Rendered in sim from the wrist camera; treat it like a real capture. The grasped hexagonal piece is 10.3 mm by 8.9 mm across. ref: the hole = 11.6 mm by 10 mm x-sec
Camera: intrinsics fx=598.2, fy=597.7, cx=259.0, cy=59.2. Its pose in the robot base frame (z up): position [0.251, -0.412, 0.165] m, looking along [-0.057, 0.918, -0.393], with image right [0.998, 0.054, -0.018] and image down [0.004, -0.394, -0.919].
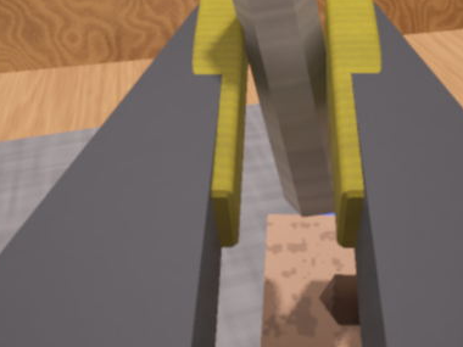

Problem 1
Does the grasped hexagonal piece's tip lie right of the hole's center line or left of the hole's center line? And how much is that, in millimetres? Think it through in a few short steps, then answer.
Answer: Tip at (318, 196), hole at (354, 299)
Gap along the axis ≈ 19.4 mm
Pushed straight in, it lands at (315, 286)
Its miss has a component of 39.1 px left
Scale that way ≈ 6.18 px/mm
Offset = 39.1 / 6.18 = 6.3 mm
Answer: 6.3 mm left
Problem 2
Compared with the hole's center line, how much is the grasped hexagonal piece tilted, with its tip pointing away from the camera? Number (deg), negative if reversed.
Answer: 2
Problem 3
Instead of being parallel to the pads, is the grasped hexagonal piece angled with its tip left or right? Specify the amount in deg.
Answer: 11° right
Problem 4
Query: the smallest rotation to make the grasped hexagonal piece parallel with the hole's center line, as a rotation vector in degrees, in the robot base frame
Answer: [-1, 11, 1]
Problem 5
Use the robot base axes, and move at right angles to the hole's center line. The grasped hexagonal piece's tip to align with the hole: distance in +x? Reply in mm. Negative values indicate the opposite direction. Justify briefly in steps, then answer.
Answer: Move right ≈ 6.3 mm, along [0.99, -0.10, -0.01]
Move away from the camera ≈ -1.7 mm, along [0.10, 0.99, 0.09]
x: 6.3 × 0.99 + -1.7 × 0.1 = 6.1 mm
Answer: 6.1
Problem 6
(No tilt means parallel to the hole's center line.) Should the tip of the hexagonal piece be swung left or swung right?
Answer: It should be swung left.
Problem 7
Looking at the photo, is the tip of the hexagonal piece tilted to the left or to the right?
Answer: To the right.
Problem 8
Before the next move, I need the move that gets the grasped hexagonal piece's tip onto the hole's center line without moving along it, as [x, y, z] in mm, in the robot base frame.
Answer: [6.1, -2.3, -0.2]
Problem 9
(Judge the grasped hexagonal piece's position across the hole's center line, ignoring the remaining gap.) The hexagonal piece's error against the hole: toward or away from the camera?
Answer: Away
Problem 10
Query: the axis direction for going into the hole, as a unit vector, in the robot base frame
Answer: [0.00, 0.10, -1.00]
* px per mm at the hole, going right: 6.3
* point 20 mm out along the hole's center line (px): (361, 204)
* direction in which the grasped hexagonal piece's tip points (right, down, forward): [0.22, 0.86, 0.47]
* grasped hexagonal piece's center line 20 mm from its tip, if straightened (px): (322, 82)
